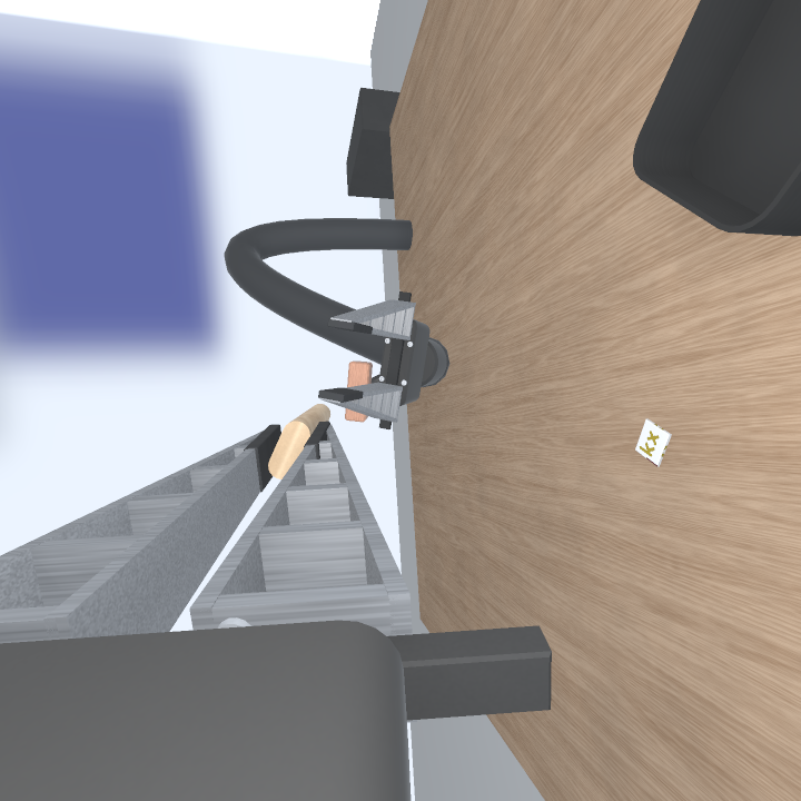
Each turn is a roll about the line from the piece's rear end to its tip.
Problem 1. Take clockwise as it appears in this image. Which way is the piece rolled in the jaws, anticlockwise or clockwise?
clockwise
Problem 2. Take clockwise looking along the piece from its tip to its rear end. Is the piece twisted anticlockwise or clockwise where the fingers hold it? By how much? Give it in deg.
28° anticlockwise
